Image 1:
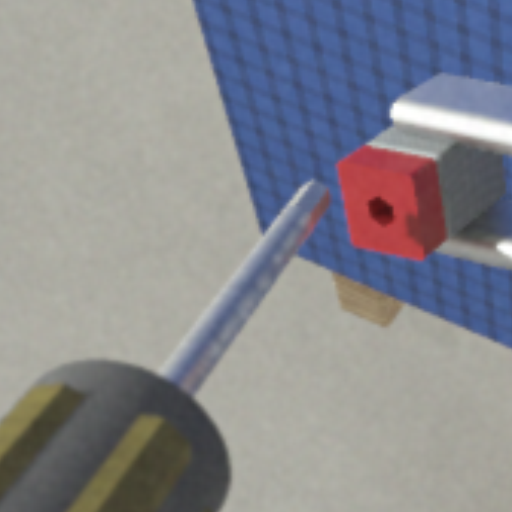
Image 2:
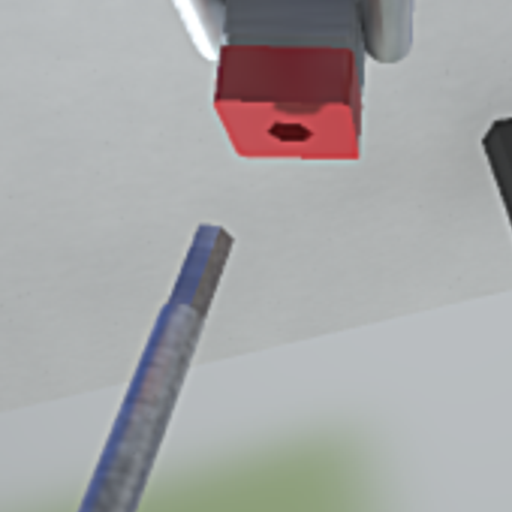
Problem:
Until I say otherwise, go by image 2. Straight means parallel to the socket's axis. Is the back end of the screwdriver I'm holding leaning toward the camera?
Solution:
Yes.
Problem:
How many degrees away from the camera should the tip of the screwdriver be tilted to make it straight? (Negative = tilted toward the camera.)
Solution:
-20.2°
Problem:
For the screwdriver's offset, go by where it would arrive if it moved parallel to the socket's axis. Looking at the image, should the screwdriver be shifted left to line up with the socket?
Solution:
No
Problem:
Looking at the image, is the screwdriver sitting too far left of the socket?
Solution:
Yes
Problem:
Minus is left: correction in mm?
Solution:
6.3 mm
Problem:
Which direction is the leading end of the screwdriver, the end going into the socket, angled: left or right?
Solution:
right
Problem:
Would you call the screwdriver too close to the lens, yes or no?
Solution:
No
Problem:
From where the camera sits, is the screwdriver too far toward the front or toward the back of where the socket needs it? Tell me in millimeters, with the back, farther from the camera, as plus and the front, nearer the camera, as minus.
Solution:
+3.2 mm
